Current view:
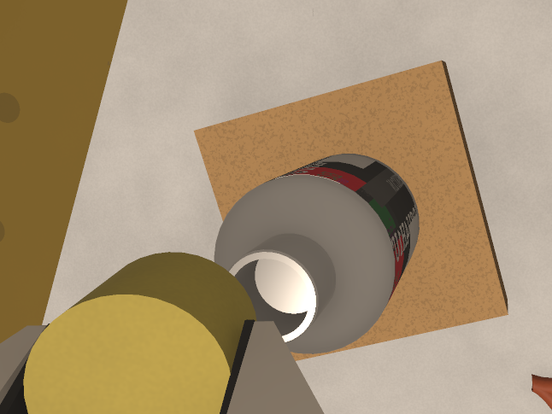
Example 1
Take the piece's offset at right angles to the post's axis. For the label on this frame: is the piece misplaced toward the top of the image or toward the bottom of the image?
Top
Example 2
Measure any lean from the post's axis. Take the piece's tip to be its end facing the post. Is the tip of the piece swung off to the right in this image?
No.
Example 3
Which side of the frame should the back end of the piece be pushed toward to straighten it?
Left
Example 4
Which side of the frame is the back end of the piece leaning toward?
Right
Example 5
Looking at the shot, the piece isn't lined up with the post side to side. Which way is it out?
Left
